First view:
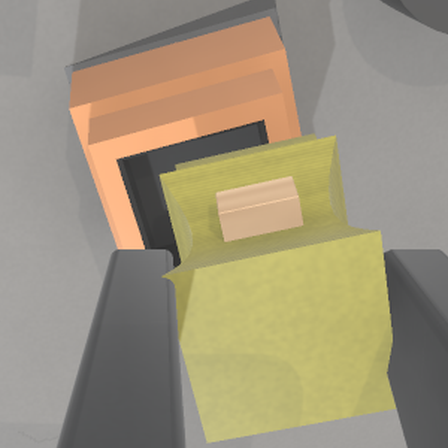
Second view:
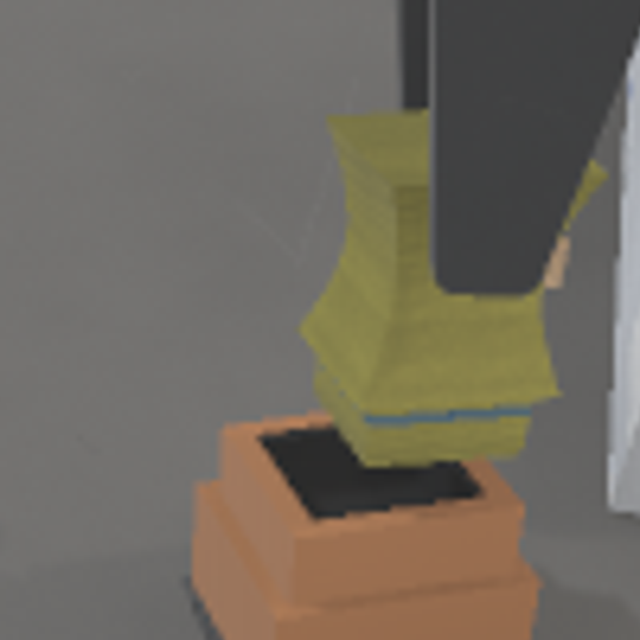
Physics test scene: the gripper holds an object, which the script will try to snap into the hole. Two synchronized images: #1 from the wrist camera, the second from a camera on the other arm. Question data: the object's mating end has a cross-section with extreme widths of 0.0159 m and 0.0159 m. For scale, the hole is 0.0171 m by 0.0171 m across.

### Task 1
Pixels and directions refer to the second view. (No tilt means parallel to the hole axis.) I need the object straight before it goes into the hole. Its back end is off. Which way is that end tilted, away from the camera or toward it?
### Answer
Away from the camera.
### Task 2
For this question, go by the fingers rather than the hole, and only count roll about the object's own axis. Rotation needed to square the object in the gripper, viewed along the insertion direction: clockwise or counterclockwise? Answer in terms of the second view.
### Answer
Clockwise
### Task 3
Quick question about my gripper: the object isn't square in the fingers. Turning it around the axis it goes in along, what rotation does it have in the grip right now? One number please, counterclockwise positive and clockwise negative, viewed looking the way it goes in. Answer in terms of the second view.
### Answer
14°
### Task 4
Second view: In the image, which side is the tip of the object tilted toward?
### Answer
Left
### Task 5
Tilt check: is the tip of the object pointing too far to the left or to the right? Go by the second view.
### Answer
left
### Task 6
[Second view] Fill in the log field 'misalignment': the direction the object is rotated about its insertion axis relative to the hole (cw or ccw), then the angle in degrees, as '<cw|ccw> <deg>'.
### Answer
cw 2
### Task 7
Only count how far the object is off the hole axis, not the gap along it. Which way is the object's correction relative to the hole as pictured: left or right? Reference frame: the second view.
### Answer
Left
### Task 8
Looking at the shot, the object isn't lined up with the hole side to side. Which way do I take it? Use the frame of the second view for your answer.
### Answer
Left
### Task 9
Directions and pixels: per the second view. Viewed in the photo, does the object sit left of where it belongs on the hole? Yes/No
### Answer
No
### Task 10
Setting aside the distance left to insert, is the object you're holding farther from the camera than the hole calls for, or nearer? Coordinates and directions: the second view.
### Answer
Nearer
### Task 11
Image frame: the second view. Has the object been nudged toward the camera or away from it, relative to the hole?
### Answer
Toward it
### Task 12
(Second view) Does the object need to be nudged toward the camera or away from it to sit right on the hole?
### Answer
Away from it
